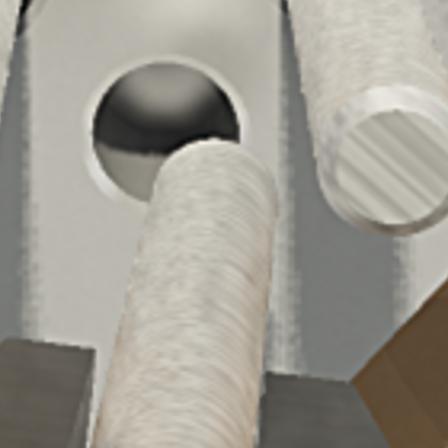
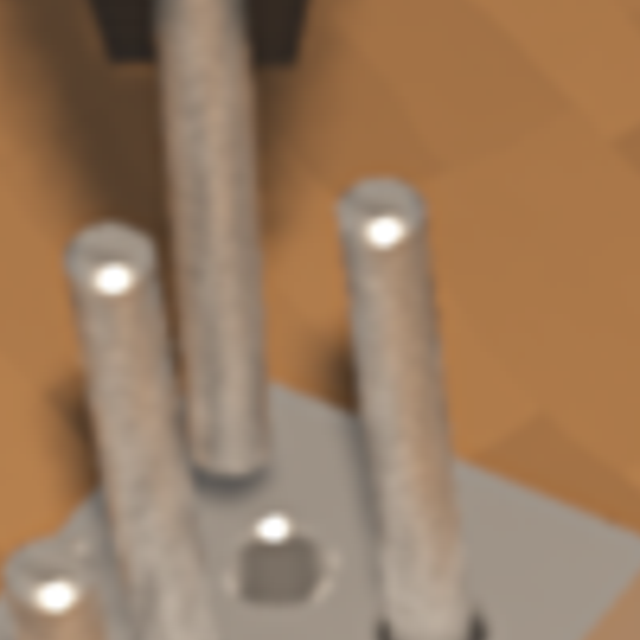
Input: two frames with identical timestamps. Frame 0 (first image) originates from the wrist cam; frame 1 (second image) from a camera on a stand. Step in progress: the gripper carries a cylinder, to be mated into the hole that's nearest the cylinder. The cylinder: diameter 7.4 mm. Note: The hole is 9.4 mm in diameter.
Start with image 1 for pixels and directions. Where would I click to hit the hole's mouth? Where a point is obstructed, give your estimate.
[166, 137]

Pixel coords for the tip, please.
[216, 197]

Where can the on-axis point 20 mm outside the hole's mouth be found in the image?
[167, 230]

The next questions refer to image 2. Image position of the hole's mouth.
[279, 564]

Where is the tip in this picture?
[230, 453]

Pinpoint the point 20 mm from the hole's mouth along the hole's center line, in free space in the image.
[255, 400]

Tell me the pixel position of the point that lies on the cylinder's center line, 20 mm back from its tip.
[219, 281]

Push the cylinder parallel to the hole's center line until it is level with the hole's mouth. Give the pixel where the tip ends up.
[248, 571]

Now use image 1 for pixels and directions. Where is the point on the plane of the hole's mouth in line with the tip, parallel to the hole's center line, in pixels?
[212, 132]

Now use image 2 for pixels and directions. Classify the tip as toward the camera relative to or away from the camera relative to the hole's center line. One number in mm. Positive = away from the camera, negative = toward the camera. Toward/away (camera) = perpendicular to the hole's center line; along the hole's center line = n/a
-0.5

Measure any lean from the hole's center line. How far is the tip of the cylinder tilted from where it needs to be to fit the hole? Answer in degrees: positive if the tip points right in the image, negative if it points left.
-4°

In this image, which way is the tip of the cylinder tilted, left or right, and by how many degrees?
Left, 4 degrees

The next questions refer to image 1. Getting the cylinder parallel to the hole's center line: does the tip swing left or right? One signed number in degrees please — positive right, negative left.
-4

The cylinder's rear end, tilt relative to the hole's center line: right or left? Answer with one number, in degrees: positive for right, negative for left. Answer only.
-4
